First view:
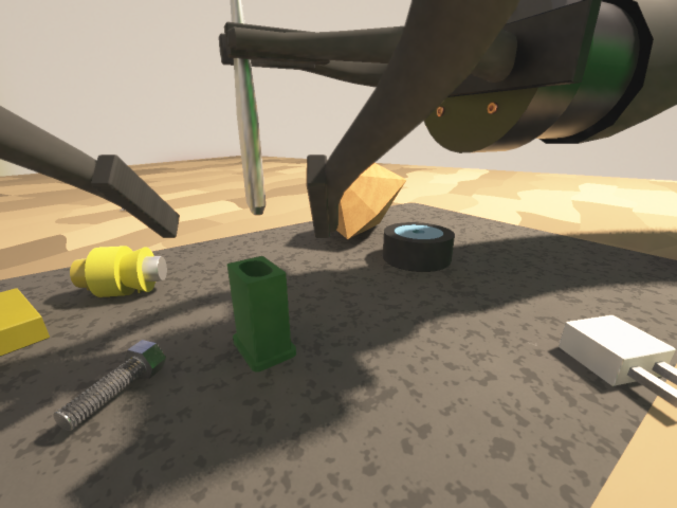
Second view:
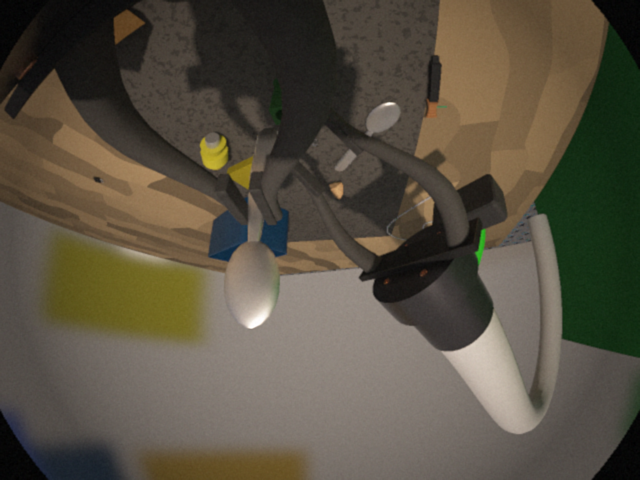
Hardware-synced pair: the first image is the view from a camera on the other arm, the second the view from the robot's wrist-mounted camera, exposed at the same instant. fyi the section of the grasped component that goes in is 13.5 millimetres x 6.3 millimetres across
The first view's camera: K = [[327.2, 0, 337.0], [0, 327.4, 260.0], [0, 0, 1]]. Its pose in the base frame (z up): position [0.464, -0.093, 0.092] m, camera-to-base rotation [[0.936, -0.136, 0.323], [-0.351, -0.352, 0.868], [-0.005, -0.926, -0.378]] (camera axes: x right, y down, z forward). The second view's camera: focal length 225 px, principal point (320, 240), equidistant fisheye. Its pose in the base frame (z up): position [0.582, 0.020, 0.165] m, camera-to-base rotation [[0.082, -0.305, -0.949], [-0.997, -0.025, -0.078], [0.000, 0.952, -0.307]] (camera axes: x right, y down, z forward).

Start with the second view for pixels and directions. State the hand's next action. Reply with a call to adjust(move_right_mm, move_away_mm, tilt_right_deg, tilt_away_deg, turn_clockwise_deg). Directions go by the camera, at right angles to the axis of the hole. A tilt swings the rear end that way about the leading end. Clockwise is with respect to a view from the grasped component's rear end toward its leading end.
adjust(10.6, 2.1, 0, 0, -9)
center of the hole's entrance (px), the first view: (255, 268)
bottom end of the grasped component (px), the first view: (256, 213)
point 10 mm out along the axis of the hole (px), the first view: (253, 245)
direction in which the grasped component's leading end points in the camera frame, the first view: [0.00, 0.93, 0.38]
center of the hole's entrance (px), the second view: (287, 114)
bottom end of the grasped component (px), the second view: (269, 129)
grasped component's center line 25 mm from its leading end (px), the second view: (264, 159)
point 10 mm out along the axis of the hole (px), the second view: (286, 123)
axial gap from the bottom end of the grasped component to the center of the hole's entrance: 20 mm
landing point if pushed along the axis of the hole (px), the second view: (273, 110)
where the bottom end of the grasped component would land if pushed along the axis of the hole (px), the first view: (261, 258)
